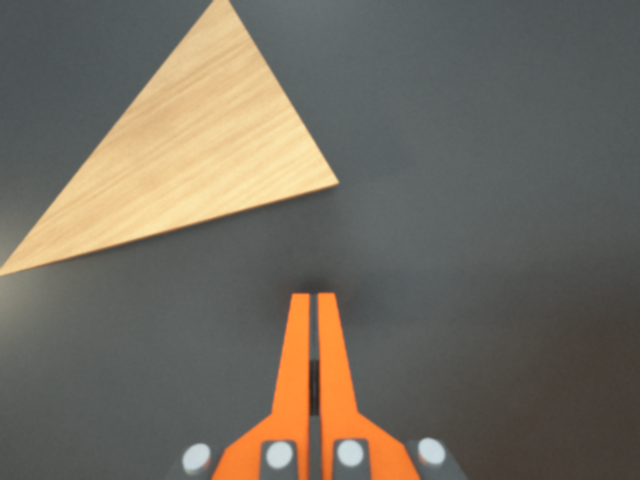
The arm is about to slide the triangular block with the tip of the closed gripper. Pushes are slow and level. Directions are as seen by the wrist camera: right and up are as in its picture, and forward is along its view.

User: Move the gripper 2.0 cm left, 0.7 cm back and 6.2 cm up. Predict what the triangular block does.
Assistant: It slides, and turns counterclockwise by about 30° (seen from above).

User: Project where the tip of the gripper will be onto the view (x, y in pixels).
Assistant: (256, 147)

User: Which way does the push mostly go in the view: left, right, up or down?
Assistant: up

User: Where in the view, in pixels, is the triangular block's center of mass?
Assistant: (193, 158)

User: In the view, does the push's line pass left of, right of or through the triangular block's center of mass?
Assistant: Right of it

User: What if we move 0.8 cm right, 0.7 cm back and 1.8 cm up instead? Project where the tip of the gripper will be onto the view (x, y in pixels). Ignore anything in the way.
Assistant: (337, 273)
